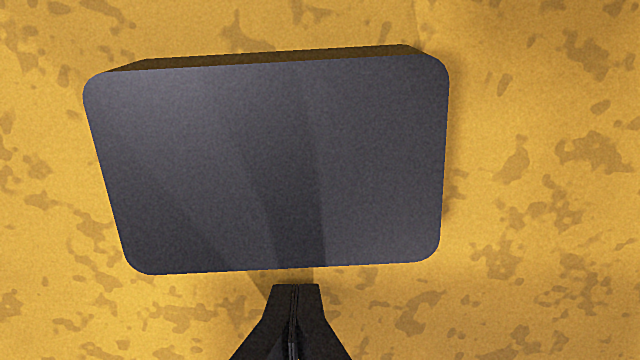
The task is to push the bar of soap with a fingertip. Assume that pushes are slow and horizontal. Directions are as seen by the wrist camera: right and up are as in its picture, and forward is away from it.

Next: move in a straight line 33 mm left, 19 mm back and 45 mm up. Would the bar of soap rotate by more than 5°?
Yes.

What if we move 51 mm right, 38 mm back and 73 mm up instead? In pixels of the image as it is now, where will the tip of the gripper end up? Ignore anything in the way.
(465, 90)

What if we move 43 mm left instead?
(182, 305)

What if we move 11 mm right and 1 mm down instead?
(325, 307)

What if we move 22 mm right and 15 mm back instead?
(358, 318)
